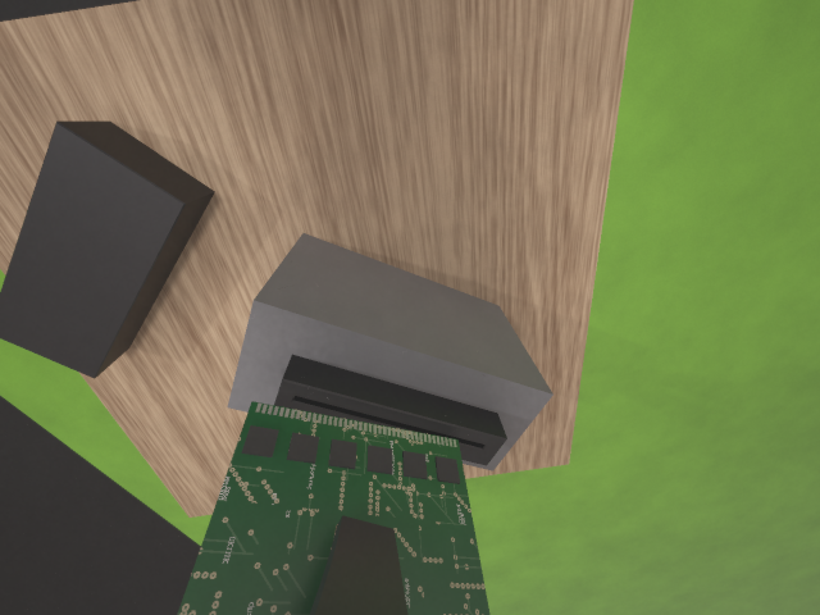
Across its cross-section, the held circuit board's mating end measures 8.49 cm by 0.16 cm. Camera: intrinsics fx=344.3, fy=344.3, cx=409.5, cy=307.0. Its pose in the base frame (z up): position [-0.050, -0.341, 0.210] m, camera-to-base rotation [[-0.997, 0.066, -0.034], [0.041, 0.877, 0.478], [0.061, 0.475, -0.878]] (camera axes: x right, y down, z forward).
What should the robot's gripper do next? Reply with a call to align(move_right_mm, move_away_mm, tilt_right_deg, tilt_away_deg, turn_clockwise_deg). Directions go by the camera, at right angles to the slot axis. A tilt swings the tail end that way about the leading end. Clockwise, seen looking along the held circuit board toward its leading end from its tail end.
align(12.9, 6.4, -1, -11, 0)
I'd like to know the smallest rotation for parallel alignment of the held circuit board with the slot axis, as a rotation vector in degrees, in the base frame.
[11, 0, 0]
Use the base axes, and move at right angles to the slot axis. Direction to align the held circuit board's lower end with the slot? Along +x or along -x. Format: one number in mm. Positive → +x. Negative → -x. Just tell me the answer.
-12.2
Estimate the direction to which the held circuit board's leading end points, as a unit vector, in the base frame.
[-0.01, -0.19, -0.98]
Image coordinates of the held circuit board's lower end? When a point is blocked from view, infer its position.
[363, 422]
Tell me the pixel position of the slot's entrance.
[395, 424]
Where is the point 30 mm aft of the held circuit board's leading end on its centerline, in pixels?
[360, 503]
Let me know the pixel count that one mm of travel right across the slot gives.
2.4
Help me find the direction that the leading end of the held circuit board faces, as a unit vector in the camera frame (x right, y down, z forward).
[-0.06, -0.63, 0.77]
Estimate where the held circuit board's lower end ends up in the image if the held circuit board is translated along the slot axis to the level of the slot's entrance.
[364, 413]
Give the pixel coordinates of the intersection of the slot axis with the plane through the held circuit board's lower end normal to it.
[395, 433]
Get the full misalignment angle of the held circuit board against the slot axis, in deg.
10.8°
